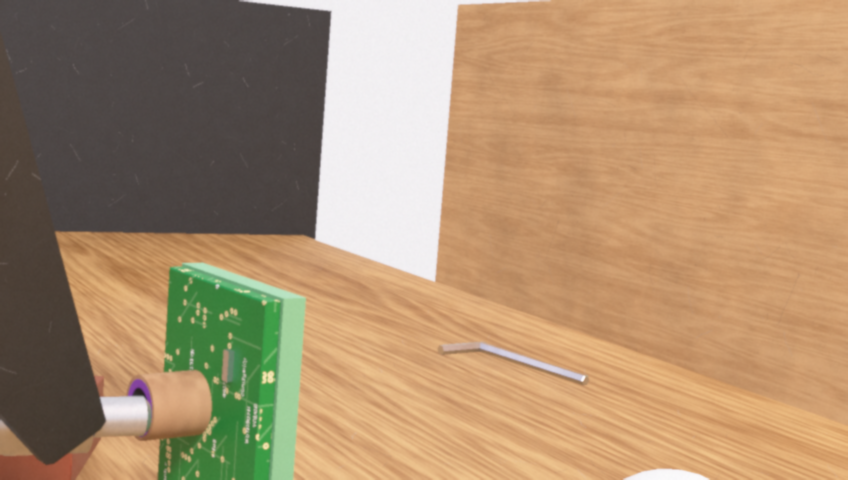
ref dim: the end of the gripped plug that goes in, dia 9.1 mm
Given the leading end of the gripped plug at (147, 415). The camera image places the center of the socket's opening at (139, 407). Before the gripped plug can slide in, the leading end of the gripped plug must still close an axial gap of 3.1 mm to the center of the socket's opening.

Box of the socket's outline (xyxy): [131, 387, 148, 428]
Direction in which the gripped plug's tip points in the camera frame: [0.88, 0.04, 0.47]
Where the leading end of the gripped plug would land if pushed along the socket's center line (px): (160, 414)
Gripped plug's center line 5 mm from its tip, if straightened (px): (127, 417)
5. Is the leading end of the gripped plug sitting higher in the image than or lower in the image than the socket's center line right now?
Lower
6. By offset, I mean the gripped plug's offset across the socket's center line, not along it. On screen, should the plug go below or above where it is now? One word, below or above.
above
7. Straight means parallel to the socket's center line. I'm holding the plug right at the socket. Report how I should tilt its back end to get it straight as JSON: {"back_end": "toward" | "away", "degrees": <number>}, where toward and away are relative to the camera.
{"back_end": "toward", "degrees": 9}
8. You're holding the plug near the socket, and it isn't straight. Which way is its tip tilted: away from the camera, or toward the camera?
toward
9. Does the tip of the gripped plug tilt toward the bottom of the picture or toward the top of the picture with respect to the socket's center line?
Down
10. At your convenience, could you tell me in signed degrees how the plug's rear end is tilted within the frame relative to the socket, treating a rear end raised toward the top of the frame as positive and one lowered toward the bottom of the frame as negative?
+4°
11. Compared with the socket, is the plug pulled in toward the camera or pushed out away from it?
Pulled in
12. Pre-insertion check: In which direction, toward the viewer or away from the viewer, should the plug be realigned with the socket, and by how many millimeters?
Away from the viewer, 11.0 mm
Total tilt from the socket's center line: 10°
